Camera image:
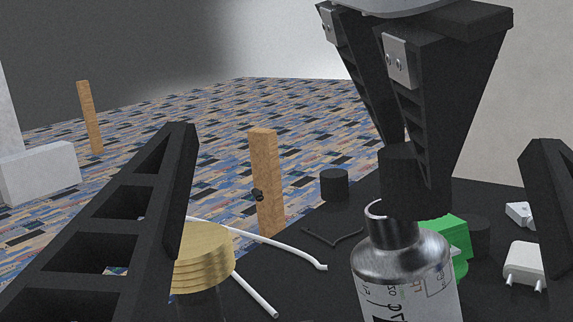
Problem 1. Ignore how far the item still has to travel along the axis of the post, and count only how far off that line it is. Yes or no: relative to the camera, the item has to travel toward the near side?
No
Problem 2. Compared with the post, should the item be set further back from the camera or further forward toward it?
Further back
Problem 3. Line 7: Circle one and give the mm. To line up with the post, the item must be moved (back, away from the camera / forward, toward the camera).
Back, away from the camera, 12.2 mm
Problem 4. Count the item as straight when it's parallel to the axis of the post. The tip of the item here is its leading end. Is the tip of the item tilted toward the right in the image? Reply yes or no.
no
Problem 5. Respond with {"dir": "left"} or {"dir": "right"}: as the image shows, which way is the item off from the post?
{"dir": "right"}
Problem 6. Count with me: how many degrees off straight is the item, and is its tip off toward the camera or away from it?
2.9 degrees, toward the camera.
